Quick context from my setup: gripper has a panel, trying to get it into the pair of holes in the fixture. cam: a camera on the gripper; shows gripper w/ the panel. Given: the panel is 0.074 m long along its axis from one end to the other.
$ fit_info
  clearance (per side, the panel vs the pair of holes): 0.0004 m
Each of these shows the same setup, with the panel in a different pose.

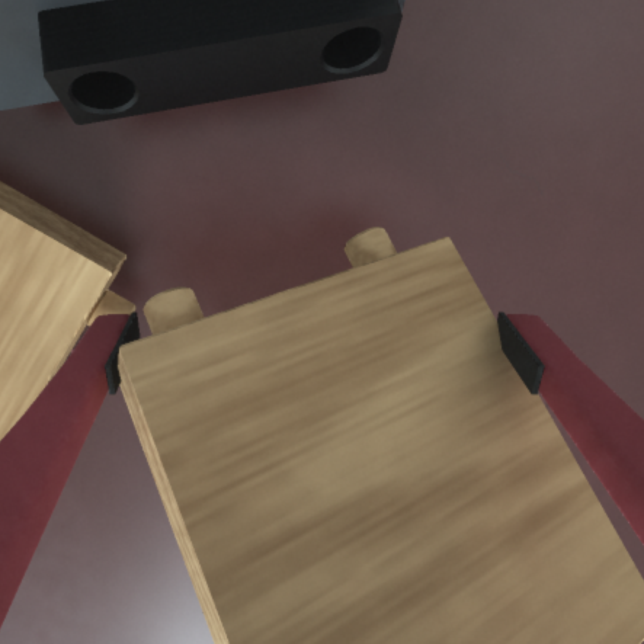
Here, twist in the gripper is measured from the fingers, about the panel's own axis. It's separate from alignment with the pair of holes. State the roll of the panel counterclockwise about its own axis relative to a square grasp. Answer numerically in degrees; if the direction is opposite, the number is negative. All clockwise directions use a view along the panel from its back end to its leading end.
-18

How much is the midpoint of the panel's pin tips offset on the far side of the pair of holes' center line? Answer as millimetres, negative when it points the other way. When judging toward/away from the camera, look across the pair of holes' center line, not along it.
18

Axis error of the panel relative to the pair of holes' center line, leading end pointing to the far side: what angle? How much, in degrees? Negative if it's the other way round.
0

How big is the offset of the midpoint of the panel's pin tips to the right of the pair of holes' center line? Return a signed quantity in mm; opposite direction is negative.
1
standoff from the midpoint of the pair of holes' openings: 26 mm

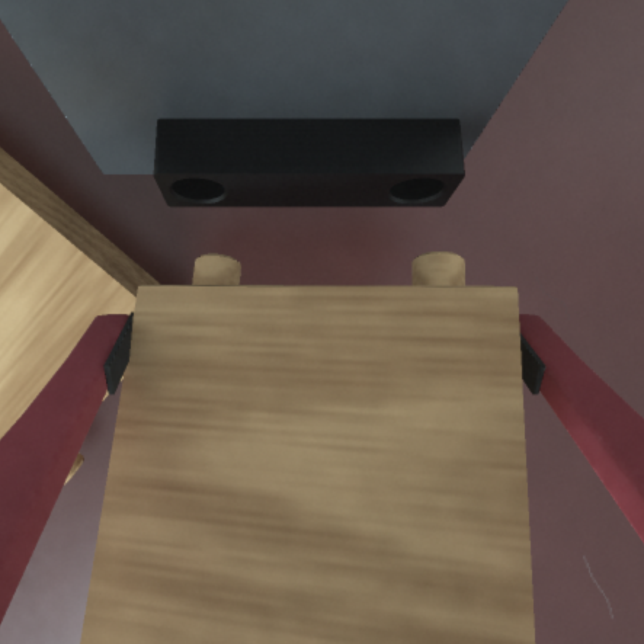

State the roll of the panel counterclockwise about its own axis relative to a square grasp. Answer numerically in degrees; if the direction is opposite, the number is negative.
13

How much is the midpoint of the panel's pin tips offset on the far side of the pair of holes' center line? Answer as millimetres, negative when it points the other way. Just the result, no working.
2

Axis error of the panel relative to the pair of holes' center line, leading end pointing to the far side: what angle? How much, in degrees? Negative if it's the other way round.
2

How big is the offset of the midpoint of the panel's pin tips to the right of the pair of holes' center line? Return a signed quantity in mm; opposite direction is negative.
2
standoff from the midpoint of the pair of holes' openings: 12 mm

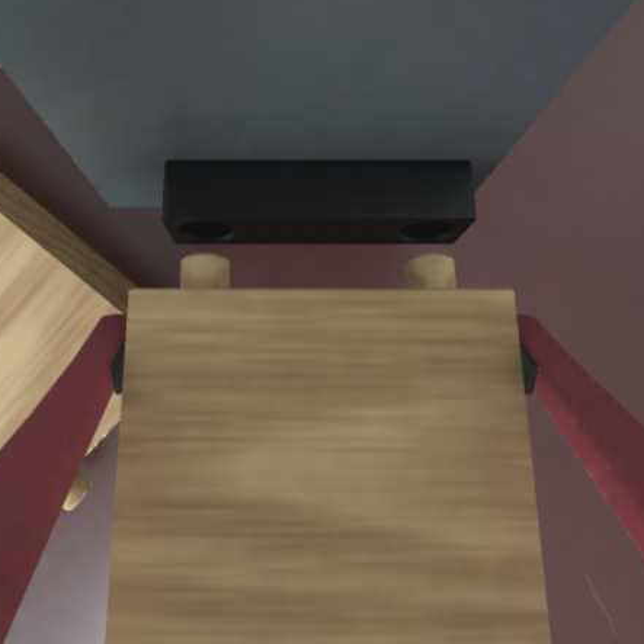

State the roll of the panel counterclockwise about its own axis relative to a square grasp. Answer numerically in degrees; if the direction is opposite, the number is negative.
0

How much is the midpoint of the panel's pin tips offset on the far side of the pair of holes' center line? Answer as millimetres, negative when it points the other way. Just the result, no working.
0

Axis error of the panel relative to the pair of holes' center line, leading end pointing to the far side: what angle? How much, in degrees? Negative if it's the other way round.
0

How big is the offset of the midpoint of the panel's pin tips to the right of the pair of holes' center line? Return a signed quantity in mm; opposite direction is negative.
0
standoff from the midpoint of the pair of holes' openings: 5 mm

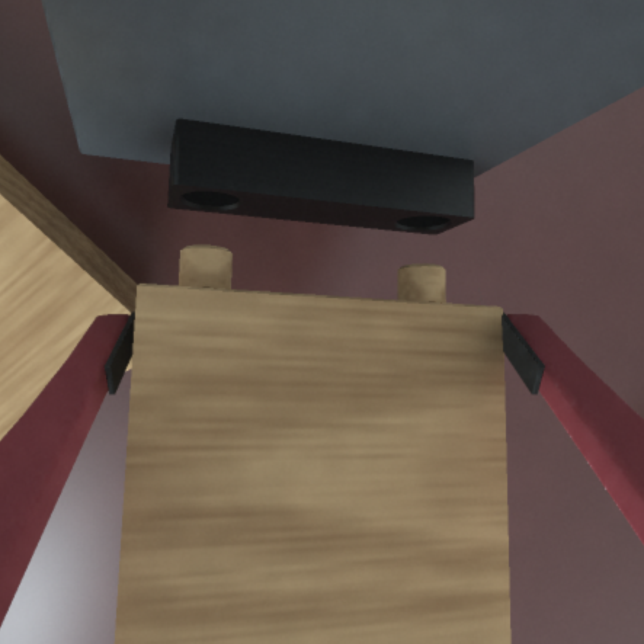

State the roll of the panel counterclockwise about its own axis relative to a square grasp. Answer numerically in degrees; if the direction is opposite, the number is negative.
-15

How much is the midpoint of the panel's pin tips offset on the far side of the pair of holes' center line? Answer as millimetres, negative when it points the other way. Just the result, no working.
0

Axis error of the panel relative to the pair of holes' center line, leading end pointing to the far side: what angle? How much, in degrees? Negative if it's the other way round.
0

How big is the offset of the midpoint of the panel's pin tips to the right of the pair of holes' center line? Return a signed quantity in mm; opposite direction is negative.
0
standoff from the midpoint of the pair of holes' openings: 8 mm

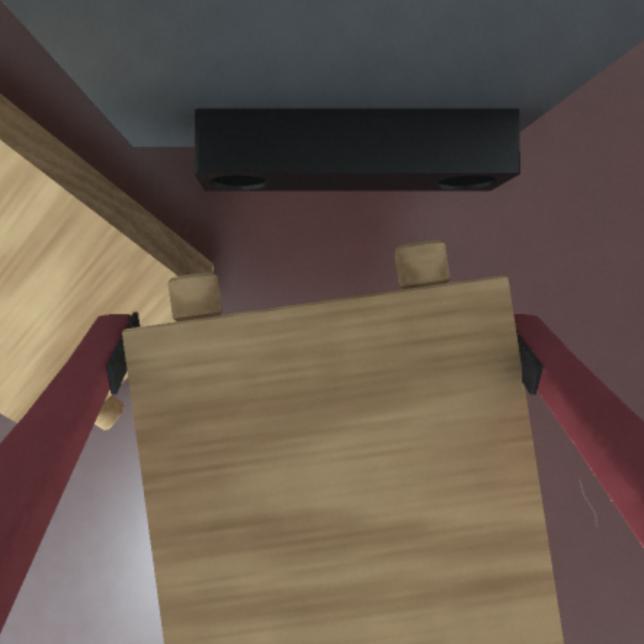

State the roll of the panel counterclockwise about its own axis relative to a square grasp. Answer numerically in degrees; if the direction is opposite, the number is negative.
0

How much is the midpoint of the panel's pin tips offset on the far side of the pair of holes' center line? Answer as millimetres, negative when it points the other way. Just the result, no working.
-1

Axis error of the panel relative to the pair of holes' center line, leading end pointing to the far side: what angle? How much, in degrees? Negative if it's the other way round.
-1

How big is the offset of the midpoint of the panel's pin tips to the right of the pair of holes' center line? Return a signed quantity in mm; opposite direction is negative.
-8
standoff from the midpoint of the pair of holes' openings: 13 mm

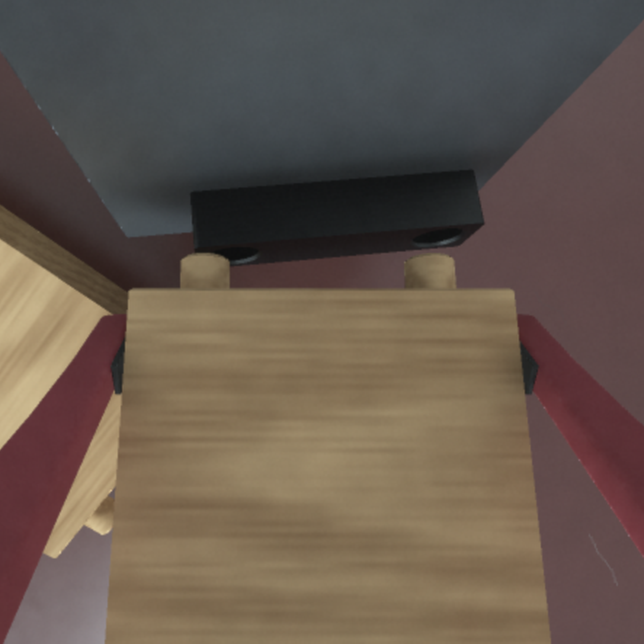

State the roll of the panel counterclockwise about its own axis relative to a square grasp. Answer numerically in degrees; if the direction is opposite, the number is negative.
0

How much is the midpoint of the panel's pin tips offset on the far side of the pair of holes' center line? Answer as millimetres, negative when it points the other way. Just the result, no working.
-7

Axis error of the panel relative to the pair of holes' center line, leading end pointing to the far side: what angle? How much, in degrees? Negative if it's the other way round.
1

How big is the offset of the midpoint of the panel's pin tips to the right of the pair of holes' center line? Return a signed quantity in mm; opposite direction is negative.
-4
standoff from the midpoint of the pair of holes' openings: 4 mm

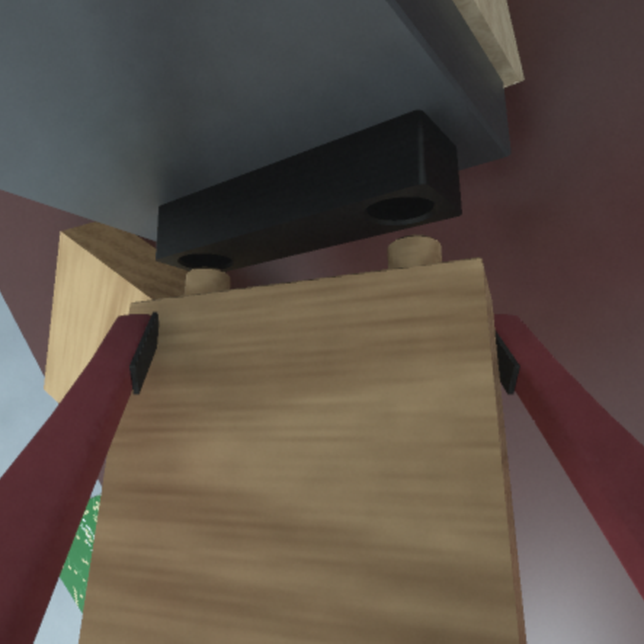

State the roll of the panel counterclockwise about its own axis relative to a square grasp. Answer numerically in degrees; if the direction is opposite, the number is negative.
24

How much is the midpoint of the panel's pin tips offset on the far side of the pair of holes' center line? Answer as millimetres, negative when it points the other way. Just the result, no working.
8

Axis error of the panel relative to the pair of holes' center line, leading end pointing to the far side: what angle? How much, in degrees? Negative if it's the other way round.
7

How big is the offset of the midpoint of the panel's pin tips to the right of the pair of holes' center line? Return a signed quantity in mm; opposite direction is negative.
2
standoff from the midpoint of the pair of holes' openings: 1 mm

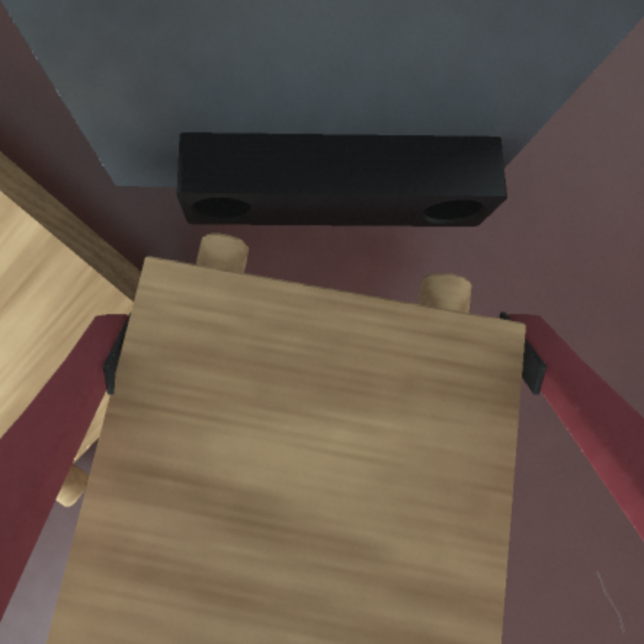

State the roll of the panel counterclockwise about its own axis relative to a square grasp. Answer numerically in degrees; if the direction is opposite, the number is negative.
0

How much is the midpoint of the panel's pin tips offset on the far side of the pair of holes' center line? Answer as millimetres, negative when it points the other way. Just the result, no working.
5

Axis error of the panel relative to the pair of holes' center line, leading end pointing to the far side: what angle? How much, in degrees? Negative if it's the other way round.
1

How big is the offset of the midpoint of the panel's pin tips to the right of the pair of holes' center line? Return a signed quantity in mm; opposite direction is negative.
-1
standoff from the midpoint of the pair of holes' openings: 7 mm
